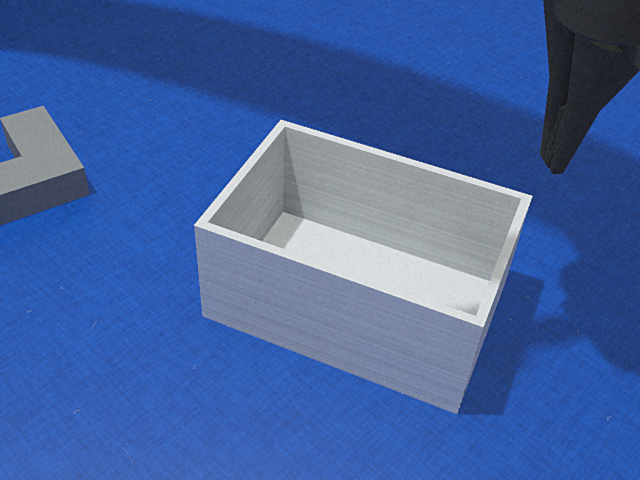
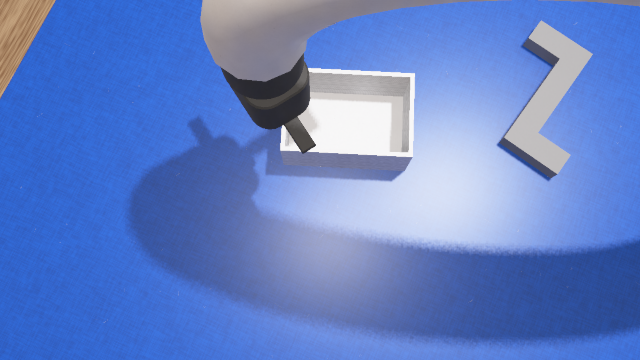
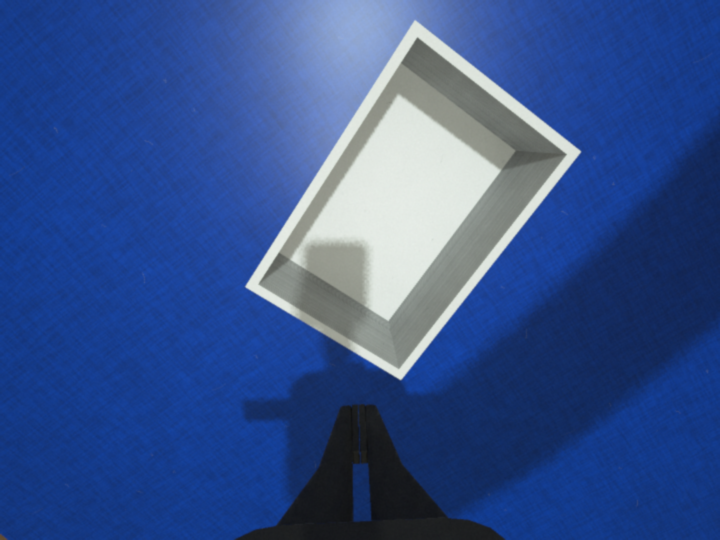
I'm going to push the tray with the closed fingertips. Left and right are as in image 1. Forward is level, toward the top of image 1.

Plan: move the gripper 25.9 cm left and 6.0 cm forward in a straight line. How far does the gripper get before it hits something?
All the way
